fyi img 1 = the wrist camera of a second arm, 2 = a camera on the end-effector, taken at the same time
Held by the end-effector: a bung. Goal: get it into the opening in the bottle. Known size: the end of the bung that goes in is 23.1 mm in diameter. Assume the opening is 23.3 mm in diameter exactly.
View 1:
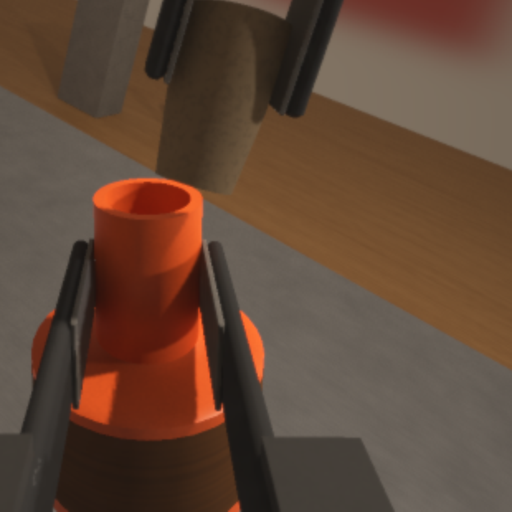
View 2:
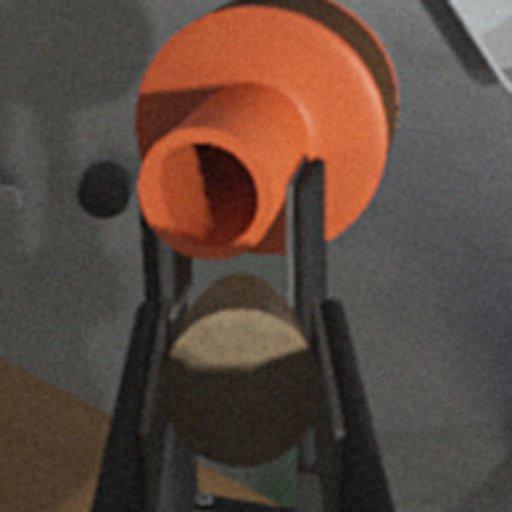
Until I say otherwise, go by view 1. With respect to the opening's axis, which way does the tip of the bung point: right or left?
left
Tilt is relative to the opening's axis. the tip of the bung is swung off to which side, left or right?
left
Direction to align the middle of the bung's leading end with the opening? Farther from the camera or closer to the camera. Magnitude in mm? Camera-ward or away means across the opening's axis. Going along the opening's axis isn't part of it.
farther, 20.3 mm
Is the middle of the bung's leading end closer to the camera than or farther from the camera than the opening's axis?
closer
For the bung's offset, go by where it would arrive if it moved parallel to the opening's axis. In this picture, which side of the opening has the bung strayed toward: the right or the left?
It has strayed toward the right.
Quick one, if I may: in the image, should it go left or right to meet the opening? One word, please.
left
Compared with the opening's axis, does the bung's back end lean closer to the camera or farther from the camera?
farther
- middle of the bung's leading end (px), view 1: (193, 183)
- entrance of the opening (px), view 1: (147, 197)
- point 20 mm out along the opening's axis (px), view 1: (148, 125)
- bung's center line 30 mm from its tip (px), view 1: (227, 56)
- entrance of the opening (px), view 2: (204, 195)
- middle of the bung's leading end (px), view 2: (240, 318)
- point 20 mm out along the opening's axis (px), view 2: (172, 232)
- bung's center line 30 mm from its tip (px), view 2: (240, 368)
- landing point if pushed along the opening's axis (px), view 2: (254, 291)
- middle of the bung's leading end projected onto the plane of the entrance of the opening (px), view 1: (192, 231)
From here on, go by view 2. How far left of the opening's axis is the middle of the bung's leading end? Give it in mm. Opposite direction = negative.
-10.9
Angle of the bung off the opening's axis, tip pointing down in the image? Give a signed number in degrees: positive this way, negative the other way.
13.5
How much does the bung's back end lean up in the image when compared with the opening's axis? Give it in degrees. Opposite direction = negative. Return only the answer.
13.5
